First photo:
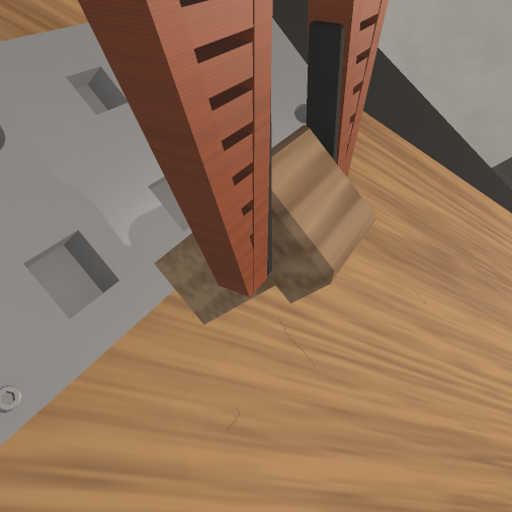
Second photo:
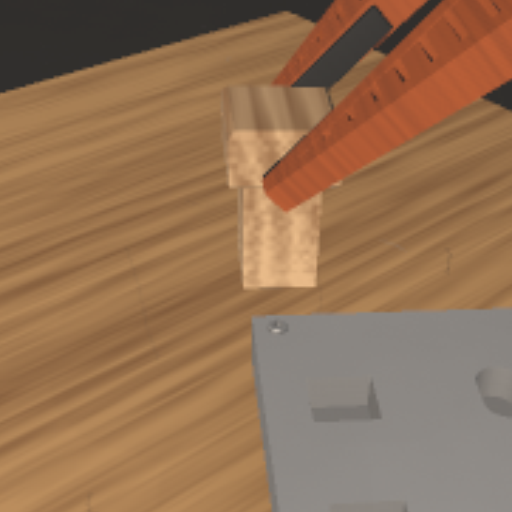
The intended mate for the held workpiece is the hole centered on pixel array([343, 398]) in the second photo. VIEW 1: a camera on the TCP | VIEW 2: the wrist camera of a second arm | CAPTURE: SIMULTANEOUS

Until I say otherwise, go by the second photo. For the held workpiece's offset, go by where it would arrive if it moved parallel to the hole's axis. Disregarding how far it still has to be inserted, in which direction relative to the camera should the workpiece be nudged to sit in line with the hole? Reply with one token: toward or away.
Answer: away
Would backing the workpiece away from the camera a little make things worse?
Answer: No
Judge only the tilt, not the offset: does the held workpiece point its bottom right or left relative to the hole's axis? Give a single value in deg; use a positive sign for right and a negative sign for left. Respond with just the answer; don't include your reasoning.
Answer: 0
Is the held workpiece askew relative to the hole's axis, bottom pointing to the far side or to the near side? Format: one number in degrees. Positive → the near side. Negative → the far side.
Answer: 0
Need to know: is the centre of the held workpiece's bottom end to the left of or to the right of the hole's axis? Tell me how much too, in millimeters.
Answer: left, 15 mm
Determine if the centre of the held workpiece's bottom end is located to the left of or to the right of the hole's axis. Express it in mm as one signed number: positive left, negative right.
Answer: 15
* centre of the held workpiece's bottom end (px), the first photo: (201, 273)
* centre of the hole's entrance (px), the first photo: (74, 272)
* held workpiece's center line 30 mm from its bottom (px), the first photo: (317, 196)
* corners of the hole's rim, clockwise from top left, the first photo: (23, 263), (78, 229), (119, 280), (69, 319)
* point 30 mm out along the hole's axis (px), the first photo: (141, 211)
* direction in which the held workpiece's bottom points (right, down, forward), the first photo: [-0.65, 0.44, 0.62]
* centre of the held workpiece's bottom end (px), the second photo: (275, 268)
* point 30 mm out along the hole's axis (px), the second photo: (354, 278)
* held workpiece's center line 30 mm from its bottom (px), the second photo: (280, 111)
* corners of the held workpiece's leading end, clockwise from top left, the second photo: (237, 249), (306, 248), (315, 287), (243, 289)
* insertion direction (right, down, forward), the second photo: [-0.06, 0.69, 0.72]
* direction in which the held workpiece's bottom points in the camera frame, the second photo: [-0.07, 0.69, 0.72]
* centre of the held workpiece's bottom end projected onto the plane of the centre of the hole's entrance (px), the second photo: (272, 400)
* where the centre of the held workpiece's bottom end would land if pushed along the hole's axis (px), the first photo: (118, 327)
